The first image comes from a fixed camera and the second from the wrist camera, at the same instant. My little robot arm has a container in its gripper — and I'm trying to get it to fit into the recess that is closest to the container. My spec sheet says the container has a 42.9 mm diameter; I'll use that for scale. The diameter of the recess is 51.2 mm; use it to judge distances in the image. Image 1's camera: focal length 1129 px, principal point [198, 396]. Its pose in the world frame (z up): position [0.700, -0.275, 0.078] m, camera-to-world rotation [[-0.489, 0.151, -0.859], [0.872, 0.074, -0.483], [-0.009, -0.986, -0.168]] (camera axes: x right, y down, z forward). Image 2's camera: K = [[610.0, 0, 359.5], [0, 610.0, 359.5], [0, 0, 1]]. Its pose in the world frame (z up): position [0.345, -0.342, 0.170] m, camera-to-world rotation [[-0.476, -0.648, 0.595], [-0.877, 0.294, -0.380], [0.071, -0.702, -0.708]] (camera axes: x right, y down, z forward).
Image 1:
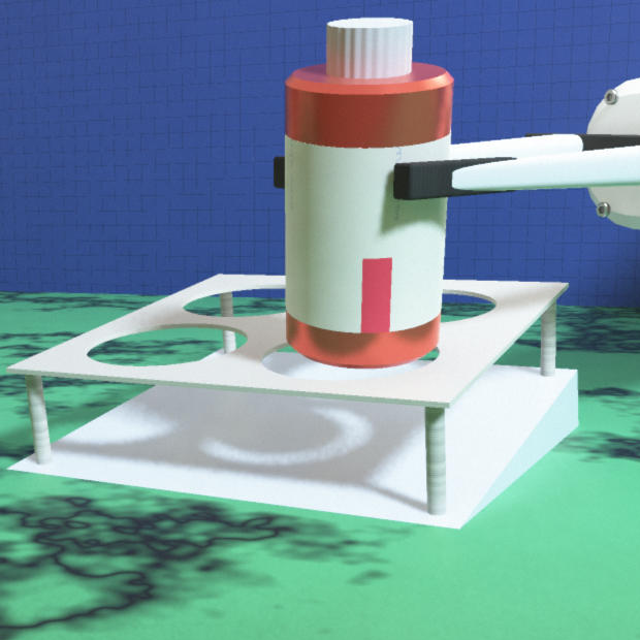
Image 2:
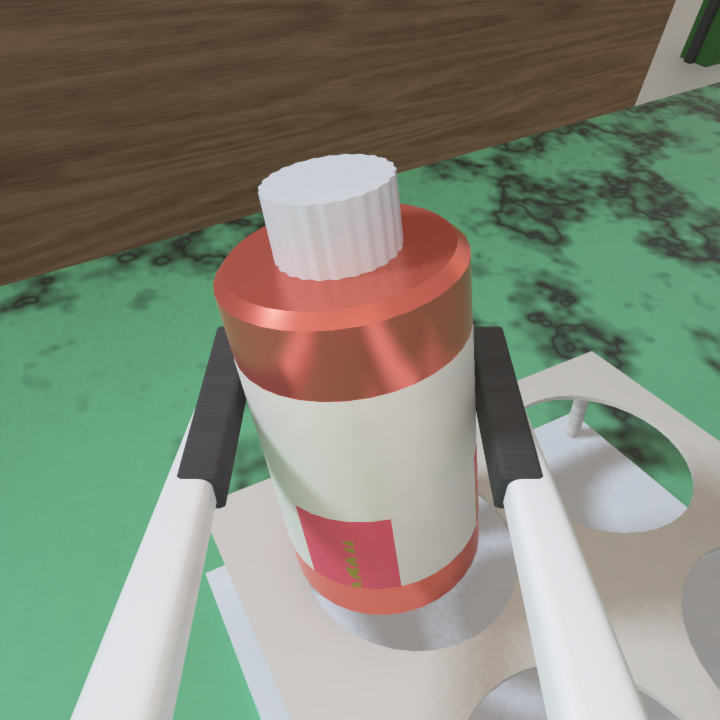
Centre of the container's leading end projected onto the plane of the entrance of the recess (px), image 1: [362, 357]
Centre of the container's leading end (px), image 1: [361, 342]

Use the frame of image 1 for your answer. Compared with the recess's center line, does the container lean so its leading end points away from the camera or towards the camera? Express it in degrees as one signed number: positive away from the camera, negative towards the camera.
7
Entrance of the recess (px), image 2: [409, 546]
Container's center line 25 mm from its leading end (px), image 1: [363, 257]
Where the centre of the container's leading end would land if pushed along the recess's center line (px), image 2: [386, 546]

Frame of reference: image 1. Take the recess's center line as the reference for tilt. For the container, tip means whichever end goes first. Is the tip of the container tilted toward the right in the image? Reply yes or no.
no

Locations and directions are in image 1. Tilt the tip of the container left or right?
Right
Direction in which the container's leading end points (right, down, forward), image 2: [0.13, 0.80, 0.58]
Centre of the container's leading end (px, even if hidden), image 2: [386, 535]
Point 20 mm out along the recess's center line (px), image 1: [346, 286]
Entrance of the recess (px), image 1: [349, 354]

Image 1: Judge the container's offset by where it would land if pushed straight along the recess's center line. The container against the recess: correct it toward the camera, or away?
away

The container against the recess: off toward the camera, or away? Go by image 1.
toward the camera

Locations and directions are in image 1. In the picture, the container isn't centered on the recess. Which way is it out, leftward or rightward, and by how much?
Rightward, 4 mm

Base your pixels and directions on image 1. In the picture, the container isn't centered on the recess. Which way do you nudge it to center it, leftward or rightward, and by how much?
Leftward, 4 mm
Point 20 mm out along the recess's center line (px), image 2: [413, 491]
